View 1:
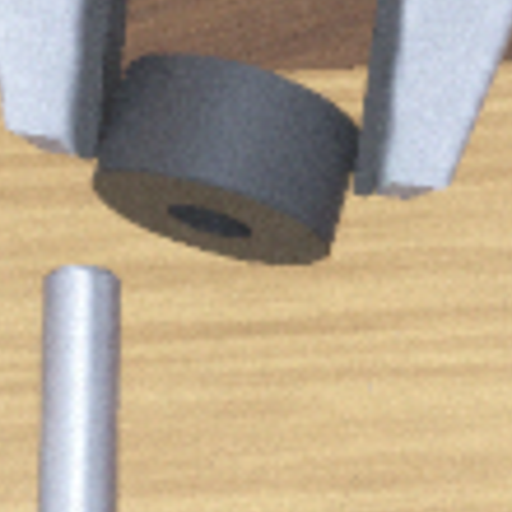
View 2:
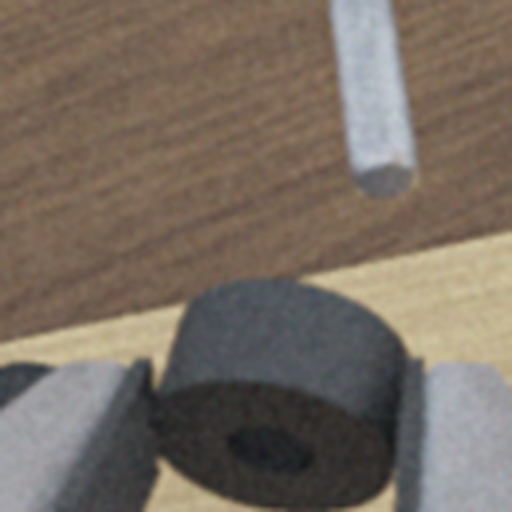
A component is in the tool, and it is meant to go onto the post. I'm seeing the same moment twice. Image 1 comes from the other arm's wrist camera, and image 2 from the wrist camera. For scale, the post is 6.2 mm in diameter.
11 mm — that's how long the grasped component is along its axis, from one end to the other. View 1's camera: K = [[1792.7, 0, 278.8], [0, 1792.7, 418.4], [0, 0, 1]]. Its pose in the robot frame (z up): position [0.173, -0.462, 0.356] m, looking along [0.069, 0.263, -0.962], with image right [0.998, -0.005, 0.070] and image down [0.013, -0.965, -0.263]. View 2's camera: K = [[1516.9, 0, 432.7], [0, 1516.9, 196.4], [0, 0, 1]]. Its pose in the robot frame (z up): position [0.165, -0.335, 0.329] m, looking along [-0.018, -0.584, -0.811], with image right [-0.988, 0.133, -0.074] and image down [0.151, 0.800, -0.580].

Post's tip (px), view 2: (385, 180)
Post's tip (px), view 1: (82, 273)
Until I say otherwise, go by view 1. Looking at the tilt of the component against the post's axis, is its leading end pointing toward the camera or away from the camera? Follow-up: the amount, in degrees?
Away, 2 deg
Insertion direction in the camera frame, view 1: [0.00, 0.98, -0.19]
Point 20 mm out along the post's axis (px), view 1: (87, 32)
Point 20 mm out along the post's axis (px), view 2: (413, 371)
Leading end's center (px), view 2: (295, 350)
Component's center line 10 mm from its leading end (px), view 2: (271, 446)
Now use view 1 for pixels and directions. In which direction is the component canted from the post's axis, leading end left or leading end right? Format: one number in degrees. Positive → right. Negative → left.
-15
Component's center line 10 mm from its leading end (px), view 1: (241, 114)
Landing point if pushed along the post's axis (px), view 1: (209, 312)
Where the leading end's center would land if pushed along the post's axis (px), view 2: (289, 279)
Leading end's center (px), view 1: (209, 221)
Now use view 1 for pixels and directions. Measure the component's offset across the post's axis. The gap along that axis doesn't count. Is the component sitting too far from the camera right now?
Yes
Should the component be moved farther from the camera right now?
No
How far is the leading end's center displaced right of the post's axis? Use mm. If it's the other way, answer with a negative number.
10.4
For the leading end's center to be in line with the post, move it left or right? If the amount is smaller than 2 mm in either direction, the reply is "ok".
Left
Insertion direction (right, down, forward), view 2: [-0.13, -0.75, 0.64]
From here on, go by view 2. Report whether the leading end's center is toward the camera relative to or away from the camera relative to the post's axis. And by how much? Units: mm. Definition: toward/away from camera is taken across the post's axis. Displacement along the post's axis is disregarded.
Away, 12.3 mm
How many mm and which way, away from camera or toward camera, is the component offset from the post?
12.3 mm away from the camera.
